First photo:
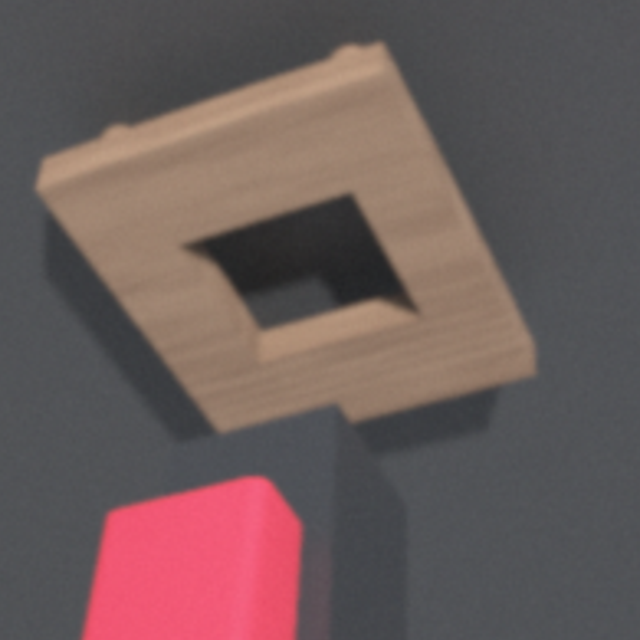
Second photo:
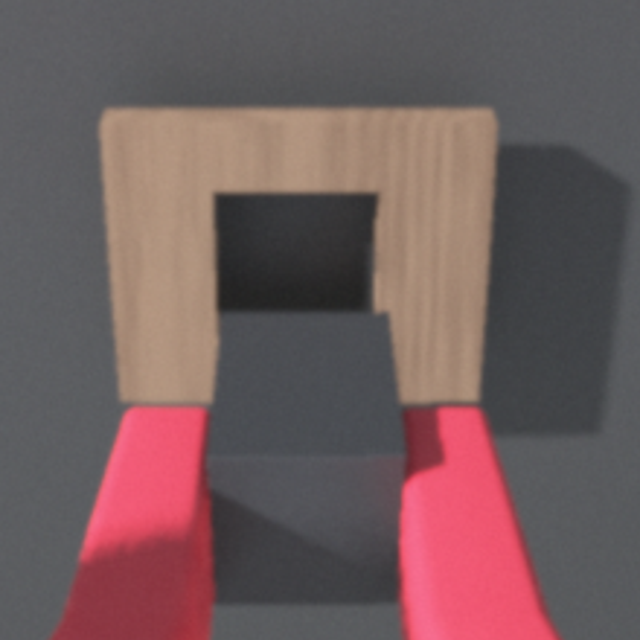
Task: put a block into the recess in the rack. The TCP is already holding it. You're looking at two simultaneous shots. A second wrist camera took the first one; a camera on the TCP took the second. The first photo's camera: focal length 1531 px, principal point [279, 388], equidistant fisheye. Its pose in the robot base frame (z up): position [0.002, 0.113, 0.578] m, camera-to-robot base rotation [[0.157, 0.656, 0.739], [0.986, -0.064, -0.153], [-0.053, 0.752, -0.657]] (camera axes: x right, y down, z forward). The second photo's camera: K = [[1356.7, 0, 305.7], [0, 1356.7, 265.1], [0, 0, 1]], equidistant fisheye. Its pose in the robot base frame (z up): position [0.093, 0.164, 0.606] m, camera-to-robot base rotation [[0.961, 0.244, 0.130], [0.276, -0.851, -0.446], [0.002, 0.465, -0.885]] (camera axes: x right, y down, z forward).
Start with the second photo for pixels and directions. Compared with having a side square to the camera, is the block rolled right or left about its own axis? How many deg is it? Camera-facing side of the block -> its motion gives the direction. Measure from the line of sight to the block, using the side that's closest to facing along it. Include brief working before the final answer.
Across its leading end, its midline runs from [223, 383] to [387, 382]
Square to the camera, that would run from [223, 383] to [387, 382]
So it's rolled about 0°
Answer: 0 degrees
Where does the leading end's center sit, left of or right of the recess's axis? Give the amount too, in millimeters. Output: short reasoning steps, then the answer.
Leading end at [305, 382], recess at [296, 266]
Gap along the axis ≈ 24.8 mm
Pushed straight in, it lands at [305, 269]
Its miss has a component of 8.6 px right
Scale that way ≈ 8.46 px/mm
Offset = 8.6 / 8.46 = 1.0 mm
Answer: 1.0 mm right
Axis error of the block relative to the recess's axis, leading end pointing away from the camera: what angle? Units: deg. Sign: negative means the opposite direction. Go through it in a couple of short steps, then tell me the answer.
If it were straight, the block would be seen about 33° from end-on
It's seen about 33° from end-on
Its rear end leans 33 - 33 = 0°
Answer: 0
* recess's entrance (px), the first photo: [302, 282]
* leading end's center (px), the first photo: [291, 476]
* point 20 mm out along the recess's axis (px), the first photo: [294, 429]
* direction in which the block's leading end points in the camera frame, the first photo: [0.05, -0.75, 0.65]
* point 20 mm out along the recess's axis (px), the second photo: [295, 354]
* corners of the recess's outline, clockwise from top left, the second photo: [211, 191], [380, 191], [376, 336], [216, 336]
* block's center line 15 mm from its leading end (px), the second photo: [306, 469]
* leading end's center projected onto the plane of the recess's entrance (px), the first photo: [302, 289]
